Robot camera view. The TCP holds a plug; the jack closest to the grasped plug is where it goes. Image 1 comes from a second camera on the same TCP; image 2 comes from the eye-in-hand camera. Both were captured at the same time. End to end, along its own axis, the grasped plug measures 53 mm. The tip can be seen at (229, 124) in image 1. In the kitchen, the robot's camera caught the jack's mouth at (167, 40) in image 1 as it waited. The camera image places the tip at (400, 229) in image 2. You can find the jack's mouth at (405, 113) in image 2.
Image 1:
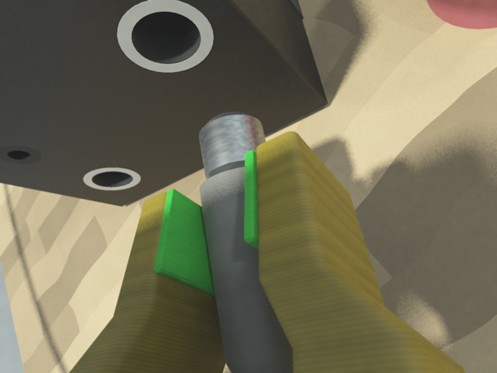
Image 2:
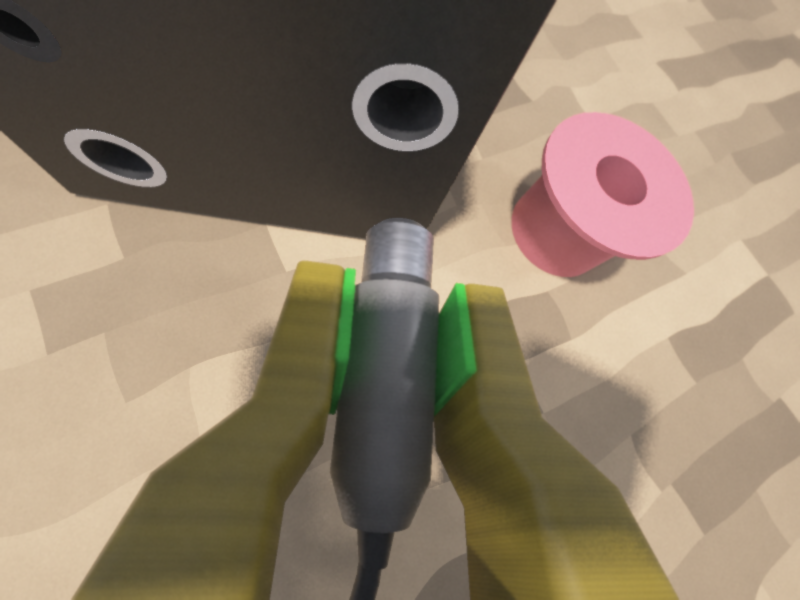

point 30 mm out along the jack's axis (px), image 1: (181, 169)
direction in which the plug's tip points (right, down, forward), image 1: [-0.19, -0.93, 0.32]
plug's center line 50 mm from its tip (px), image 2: (378, 502)
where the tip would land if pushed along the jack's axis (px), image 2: (405, 163)
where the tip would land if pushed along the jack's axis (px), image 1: (218, 64)
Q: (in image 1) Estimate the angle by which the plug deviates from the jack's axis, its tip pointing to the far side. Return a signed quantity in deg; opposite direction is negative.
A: -2
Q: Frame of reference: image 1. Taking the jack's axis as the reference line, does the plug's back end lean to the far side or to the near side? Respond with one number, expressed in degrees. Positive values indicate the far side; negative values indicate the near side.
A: +2
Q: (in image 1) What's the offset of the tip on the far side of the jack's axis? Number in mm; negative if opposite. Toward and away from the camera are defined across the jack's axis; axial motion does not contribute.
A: +9
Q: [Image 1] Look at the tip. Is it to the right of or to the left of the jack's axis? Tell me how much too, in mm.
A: right, 10 mm
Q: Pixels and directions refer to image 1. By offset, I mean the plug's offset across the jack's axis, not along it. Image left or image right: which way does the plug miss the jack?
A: Image right
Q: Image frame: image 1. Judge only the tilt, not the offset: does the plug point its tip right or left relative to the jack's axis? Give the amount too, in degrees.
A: left, 1 degree
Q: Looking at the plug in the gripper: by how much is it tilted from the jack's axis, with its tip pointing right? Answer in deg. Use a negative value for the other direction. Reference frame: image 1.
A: -1
